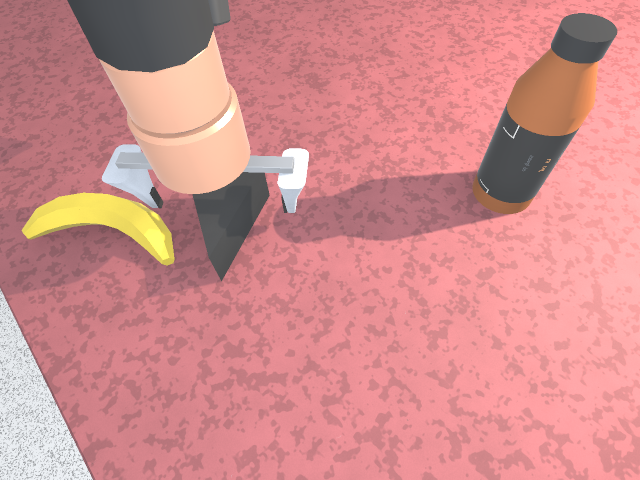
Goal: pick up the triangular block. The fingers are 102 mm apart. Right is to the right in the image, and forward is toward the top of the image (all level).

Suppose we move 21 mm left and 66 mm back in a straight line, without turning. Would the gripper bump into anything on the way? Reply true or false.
true
